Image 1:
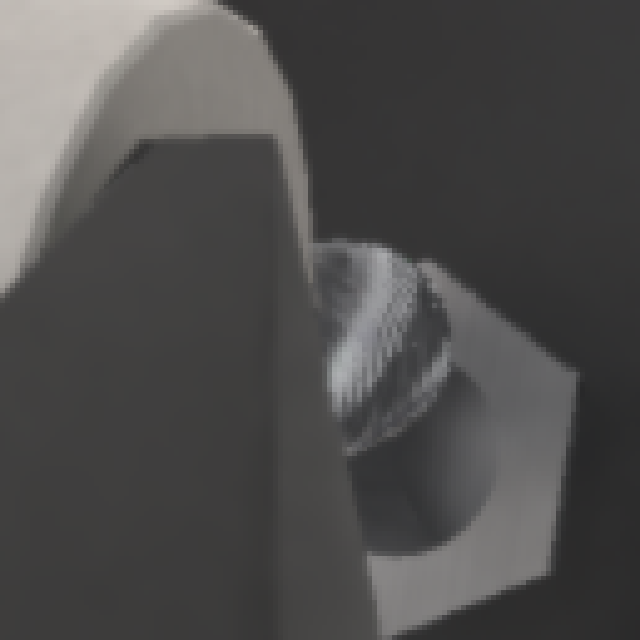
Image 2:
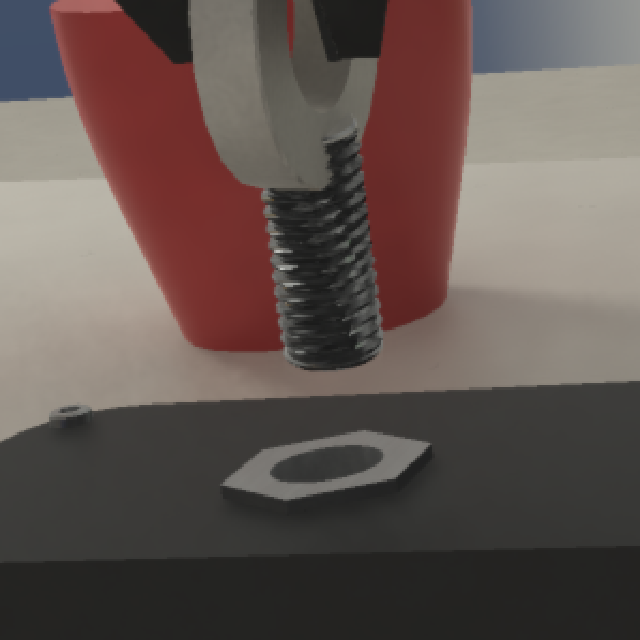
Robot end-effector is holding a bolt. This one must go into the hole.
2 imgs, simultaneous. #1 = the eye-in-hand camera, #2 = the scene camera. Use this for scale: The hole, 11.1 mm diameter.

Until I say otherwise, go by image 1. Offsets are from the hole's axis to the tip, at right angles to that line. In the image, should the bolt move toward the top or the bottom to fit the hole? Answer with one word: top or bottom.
bottom

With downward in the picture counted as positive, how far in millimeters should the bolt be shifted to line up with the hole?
+5 mm

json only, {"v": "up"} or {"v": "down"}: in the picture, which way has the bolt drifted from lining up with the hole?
{"v": "up"}

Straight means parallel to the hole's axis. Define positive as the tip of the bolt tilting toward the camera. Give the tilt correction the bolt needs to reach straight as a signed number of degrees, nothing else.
6

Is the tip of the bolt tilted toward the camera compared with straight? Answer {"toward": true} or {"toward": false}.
{"toward": false}

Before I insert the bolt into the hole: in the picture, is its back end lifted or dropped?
Dropped

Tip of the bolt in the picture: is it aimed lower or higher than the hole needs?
higher

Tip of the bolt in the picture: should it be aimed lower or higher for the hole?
lower
